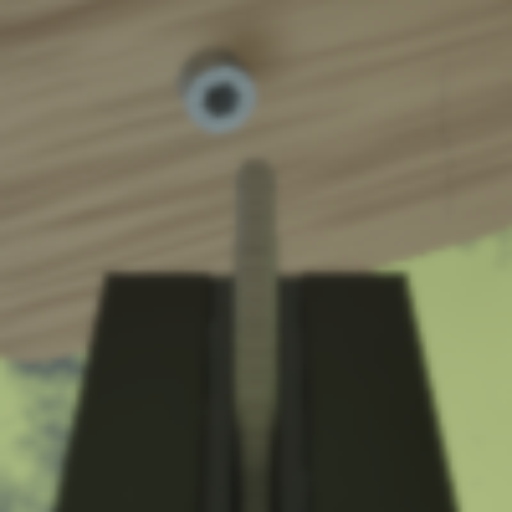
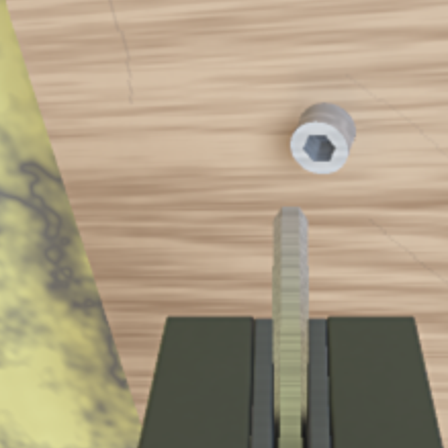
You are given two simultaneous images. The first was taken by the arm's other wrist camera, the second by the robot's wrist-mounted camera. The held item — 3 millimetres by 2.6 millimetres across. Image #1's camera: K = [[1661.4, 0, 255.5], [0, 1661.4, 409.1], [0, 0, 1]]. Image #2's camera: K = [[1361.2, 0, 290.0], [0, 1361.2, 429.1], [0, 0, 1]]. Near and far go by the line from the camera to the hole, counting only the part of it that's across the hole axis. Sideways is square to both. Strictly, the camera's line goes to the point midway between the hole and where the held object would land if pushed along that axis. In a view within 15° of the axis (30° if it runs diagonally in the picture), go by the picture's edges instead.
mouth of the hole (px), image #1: (221, 100)
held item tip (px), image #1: (255, 172)
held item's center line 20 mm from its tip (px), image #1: (255, 340)
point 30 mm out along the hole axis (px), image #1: (319, 306)
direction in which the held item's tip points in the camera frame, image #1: [0.00, -0.64, 0.77]
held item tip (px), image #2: (290, 218)
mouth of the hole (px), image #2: (319, 148)
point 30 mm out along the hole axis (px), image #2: (238, 344)
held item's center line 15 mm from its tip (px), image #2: (290, 317)
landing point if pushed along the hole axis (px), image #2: (319, 148)
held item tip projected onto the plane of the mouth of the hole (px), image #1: (221, 99)
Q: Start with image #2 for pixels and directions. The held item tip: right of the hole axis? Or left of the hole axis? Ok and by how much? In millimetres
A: 0 mm
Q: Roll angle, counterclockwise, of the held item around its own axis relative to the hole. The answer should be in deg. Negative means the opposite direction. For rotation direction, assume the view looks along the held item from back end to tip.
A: -10
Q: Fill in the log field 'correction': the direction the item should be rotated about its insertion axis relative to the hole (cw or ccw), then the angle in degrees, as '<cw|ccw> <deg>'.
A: ccw 10
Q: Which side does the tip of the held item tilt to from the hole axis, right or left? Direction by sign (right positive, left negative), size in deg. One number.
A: -12
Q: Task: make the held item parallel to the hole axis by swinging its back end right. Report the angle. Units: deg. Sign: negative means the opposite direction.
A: -12
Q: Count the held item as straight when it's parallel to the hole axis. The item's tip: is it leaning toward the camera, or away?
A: away
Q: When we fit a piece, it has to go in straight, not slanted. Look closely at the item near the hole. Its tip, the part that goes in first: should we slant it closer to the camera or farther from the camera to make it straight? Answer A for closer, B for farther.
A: A
